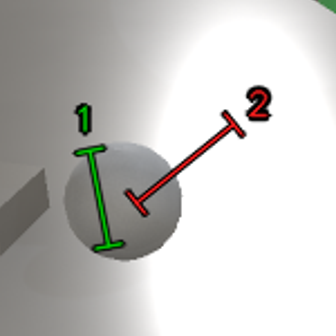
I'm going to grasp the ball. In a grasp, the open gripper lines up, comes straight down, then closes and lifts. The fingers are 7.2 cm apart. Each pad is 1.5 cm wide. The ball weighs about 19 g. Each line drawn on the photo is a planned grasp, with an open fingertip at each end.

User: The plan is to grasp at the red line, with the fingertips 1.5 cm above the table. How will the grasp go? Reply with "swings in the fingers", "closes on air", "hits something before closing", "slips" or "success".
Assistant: hits something before closing
